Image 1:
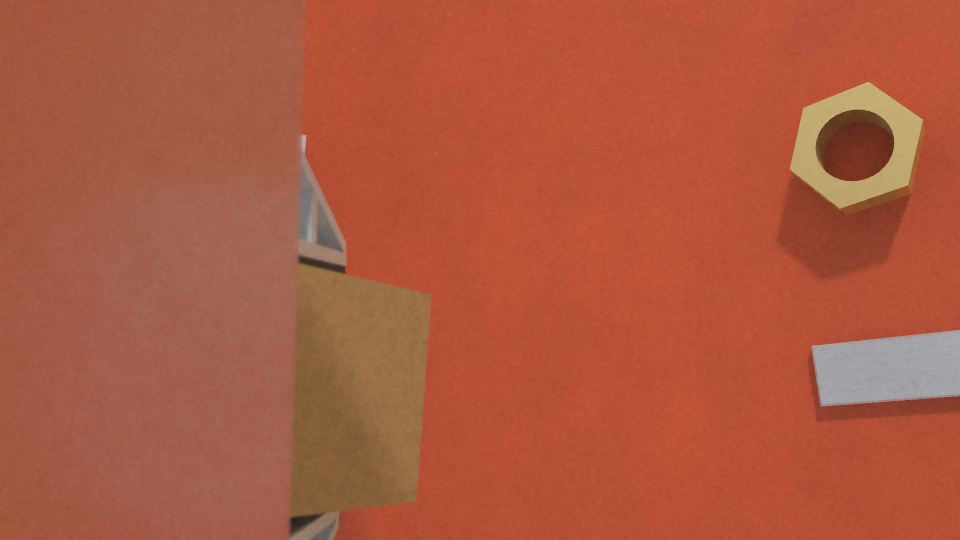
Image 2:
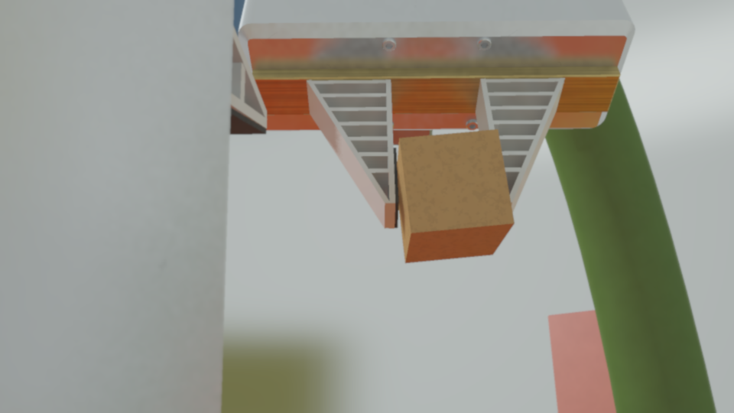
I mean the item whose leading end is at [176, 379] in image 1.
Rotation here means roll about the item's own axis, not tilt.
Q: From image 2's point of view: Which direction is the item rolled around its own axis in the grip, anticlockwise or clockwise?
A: Anticlockwise

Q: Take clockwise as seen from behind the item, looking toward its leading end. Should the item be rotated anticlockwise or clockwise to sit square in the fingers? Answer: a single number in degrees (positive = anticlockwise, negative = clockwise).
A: 5

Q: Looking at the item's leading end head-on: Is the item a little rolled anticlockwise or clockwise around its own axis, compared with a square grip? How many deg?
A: 5° anticlockwise

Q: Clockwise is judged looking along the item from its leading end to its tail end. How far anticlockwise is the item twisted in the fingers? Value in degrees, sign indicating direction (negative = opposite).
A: 5

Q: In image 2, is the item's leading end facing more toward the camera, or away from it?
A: Toward
